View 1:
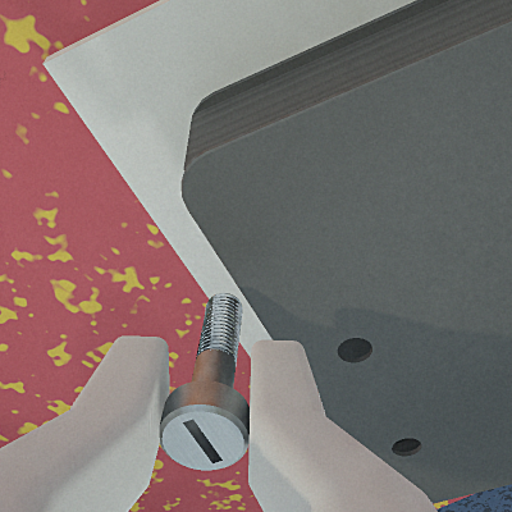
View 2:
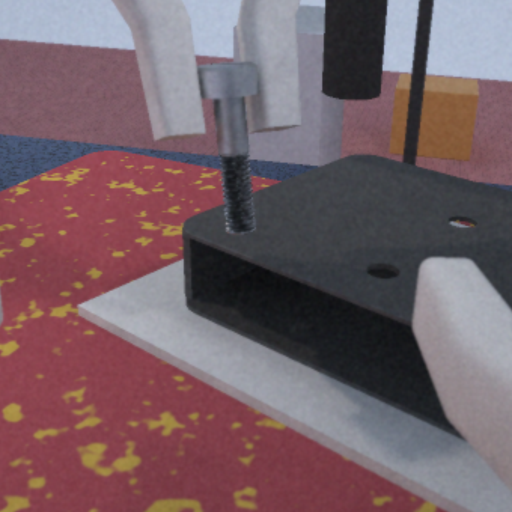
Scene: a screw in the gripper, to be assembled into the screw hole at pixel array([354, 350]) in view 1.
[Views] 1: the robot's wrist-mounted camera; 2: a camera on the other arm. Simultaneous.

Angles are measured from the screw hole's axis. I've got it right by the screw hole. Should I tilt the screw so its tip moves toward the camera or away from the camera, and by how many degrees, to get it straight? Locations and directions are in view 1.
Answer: Tip toward the camera, 9°
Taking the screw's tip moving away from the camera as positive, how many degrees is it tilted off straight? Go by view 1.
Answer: 9°
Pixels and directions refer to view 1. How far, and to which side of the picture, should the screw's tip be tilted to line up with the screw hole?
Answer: 2° to the left
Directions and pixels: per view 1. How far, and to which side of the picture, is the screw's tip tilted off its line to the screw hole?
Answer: 2° to the right
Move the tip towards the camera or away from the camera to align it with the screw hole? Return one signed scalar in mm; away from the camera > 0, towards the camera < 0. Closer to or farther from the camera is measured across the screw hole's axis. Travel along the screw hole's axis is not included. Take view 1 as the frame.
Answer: 23
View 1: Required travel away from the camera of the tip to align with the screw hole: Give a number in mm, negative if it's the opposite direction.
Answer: 23
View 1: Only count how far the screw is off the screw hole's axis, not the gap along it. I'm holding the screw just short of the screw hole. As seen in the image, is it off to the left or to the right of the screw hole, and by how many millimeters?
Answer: To the left, 30 mm
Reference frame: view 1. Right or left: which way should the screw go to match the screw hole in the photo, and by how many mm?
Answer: Right, 30 mm
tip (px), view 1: (224, 307)
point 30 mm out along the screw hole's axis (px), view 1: (367, 448)
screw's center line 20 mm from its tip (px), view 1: (215, 364)
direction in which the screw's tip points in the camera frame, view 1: [-0.01, -0.61, 0.79]
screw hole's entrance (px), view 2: (382, 270)
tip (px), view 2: (241, 230)
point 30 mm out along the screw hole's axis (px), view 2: (393, 159)
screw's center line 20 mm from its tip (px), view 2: (233, 153)
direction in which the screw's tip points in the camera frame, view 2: [0.06, 0.93, 0.36]
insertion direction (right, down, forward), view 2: [-0.05, 0.88, 0.46]
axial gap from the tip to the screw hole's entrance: 8 mm
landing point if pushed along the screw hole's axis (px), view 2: (241, 257)
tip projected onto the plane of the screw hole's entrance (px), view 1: (226, 284)
